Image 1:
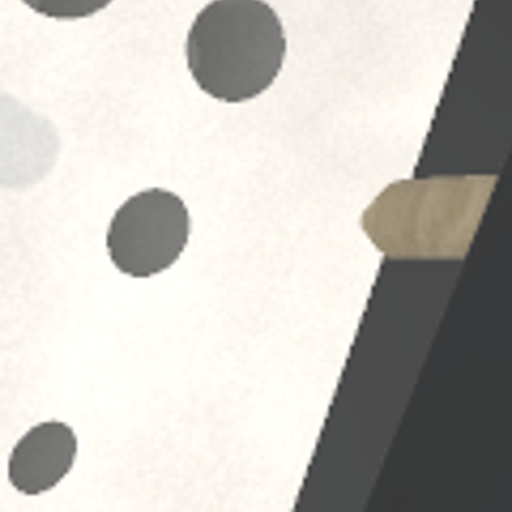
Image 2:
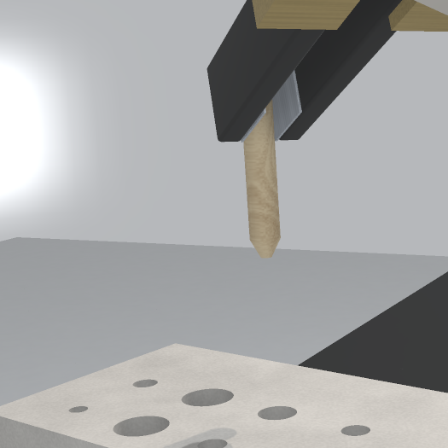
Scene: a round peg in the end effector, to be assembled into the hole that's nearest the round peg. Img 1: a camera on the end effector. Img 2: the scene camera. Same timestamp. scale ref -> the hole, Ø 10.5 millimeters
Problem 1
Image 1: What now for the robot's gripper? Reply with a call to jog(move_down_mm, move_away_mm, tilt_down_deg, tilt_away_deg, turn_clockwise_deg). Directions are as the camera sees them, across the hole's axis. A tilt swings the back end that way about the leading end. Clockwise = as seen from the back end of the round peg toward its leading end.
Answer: jog(0.6, -0.6, 0, 0, 0)
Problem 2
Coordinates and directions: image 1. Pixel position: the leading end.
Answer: (371, 219)
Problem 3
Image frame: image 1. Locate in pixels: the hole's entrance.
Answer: (149, 232)
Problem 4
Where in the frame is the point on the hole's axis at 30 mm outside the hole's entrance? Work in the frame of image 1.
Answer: (297, 227)
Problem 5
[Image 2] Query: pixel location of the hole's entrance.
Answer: (277, 412)
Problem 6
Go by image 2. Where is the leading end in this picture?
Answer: (266, 257)
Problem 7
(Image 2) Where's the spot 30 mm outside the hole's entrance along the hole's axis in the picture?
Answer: (270, 303)
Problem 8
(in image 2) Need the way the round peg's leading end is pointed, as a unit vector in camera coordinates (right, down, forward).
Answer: [0.06, 0.99, 0.16]
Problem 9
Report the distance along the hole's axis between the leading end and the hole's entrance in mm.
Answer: 42.2 mm
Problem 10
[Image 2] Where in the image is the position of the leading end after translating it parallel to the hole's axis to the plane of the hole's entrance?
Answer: (276, 412)
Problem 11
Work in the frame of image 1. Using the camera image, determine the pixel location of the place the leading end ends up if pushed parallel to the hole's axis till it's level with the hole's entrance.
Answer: (155, 227)
